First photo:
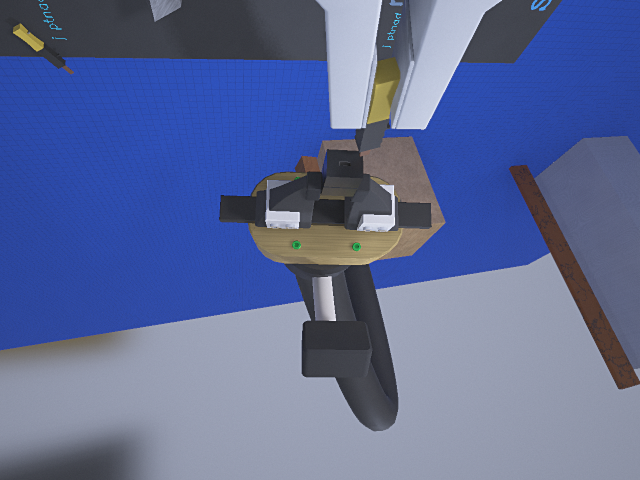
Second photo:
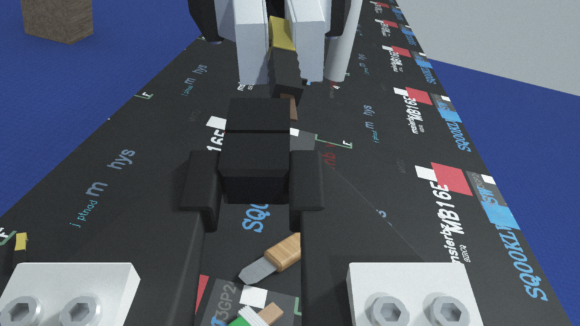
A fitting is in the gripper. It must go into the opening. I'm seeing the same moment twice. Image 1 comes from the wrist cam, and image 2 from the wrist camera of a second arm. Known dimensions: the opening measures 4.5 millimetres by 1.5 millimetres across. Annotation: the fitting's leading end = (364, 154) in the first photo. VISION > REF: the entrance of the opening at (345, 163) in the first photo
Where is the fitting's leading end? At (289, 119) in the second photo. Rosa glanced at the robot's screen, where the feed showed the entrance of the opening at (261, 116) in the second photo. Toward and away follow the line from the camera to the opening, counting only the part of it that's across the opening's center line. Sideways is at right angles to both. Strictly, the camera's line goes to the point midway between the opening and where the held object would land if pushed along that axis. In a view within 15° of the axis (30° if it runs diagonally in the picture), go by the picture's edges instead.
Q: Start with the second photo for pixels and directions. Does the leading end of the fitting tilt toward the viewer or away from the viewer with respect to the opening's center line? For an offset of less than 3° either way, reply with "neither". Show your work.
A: Leading end at (289, 119)
30 mm back along its center line: (281, 56)
If it were straight, that would be at (291, 55)
The difference has a component of 1.7 px away from the viewer
At about 2.83 px/mm, that's 1.7 / 2.83 = 0.6 mm
Its rear end leans asin(0.6 / 30) = 1° that way, so its leading end points toward the viewer
Answer: neither

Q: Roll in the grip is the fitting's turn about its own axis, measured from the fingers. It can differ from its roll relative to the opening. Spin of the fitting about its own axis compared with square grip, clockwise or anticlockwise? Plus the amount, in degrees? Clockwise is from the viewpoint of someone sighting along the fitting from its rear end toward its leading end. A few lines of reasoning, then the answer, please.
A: Across its leading end, its midline runs from (282, 118) to (297, 121)
Square in the fingers, that would run from (282, 120) to (297, 119)
So it's rolled about 16° anticlockwise
Answer: 16° anticlockwise

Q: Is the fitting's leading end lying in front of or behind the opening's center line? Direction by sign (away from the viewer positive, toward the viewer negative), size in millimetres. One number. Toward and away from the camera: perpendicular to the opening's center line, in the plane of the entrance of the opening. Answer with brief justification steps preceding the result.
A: The second photo: leading end at (289, 119), opening at (261, 116)
The first photo: leading end at (364, 154), opening at (345, 163)
Let g be the gap along the axis, d the offset away from the second photo's camera, and s the offset to the right in the second photo
s ≈ 7.2 mm
In the second photo it looks -0.2 mm out along the axis: 0.65 g - 0.76 d + 0.04 s = -0.2
In the first photo it looks 5.9 mm out along the axis: 0.42 g + 0.83 d + 0.37 s = 5.9
Solving: g = 2.4 mm, d = 2.7 mm
Answer: 2.7

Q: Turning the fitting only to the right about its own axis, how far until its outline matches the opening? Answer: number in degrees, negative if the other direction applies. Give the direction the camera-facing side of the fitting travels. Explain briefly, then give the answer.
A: Across its leading end, its midline runs from (282, 118) to (297, 121)
Matched to the opening, that would run from (282, 120) to (297, 119)
So it's rolled about 16° to the right
Answer: -16

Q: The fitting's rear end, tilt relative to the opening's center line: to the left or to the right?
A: left

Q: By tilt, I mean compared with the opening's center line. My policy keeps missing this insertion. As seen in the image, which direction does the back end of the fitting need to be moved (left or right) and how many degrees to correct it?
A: Right, 5 degrees

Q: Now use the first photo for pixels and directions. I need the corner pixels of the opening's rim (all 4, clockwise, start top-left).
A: (339, 161), (350, 162), (350, 165), (339, 165)

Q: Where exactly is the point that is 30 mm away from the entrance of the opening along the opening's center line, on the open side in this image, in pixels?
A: (360, 125)

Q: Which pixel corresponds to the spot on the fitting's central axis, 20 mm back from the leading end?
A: (370, 128)

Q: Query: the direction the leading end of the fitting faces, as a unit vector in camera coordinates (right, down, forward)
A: [0.00, 0.19, 0.98]

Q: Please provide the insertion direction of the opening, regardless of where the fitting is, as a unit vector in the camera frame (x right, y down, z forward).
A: [-0.09, 0.18, 0.98]

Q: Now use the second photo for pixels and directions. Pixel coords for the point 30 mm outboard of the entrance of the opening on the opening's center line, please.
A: (267, 50)

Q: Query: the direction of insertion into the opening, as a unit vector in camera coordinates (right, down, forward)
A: [-0.01, 0.73, -0.68]

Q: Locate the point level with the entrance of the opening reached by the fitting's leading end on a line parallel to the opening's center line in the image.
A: (289, 125)

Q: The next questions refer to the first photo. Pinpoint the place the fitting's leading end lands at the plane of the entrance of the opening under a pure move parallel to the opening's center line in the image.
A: (362, 157)
